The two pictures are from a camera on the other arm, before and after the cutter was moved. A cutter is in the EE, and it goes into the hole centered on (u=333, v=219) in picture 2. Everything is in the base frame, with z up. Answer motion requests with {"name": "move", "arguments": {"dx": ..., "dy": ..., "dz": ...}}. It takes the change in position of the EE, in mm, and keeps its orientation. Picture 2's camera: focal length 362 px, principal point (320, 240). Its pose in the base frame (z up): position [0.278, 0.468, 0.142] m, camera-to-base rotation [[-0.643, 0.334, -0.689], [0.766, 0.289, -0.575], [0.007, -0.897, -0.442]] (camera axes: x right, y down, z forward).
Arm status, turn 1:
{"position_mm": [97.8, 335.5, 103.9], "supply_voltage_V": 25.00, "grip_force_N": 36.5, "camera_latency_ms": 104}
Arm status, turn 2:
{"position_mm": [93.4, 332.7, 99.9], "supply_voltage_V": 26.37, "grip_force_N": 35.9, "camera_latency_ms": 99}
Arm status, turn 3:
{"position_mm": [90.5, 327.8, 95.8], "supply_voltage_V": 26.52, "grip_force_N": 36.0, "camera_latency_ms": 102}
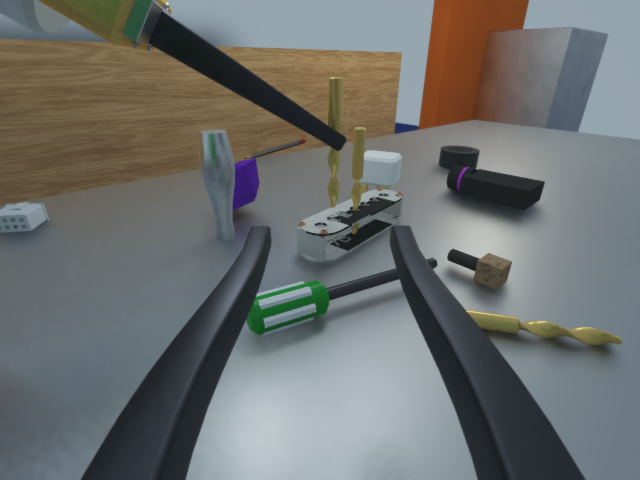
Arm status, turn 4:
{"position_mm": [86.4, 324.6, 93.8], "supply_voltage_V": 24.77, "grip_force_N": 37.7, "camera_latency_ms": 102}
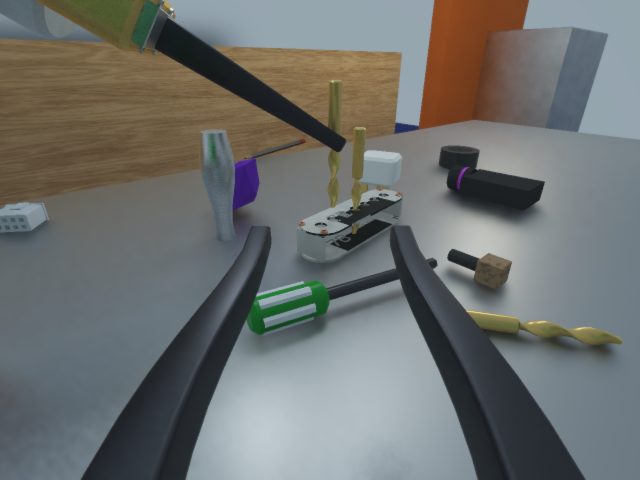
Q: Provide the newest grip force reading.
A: 37.7 N
